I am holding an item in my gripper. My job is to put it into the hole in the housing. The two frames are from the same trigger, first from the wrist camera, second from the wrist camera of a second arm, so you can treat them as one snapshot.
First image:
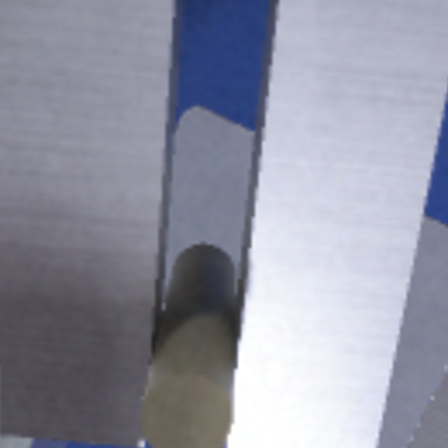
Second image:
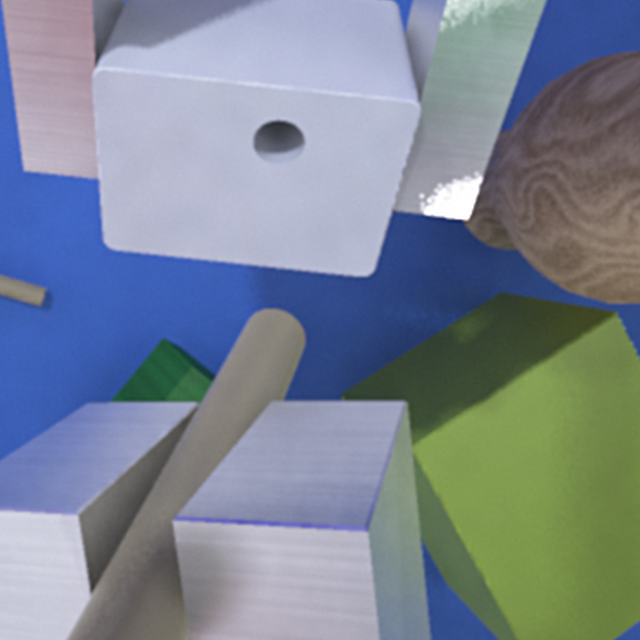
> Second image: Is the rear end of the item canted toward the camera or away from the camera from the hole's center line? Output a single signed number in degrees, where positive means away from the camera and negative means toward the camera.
-19

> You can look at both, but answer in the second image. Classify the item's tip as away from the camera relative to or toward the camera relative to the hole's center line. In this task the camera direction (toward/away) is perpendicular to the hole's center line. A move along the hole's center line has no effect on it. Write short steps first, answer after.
Leading end at (274, 336), hole at (278, 142)
Gap along the axis ≈ 28.2 mm
Pushed straight in, it lands at (283, 156)
Its miss has a component of 13.7 px away from the camera
Scale that way ≈ 7.02 px/mm
Offset = 13.7 / 7.02 = 2.0 mm
Answer: Away

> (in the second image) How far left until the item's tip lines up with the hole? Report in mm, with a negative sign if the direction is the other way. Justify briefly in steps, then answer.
Leading end at (274, 336), hole at (278, 142)
Gap along the axis ≈ 28.2 mm
Pushed straight in, it lands at (283, 156)
Its miss has a component of 5.3 px right
Scale that way ≈ 8.43 px/mm
Offset = 5.3 / 8.43 = 0.6 mm
Answer: 0.6
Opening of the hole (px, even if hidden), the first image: (231, 339)
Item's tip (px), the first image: (203, 276)
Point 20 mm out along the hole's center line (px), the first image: (211, 314)
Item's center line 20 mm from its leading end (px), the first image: (196, 338)
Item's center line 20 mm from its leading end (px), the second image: (203, 484)
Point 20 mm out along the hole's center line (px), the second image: (272, 258)
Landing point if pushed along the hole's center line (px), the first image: (233, 320)

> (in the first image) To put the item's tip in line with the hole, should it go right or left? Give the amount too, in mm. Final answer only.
Left, 0.2 mm

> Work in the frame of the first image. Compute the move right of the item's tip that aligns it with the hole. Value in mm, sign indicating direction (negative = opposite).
-0.2

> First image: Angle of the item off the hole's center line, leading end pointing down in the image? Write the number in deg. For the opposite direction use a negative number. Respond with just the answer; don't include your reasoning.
-22

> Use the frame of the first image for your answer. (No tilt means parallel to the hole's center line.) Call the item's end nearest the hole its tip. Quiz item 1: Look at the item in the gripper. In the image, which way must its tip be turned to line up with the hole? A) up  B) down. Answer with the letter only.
B
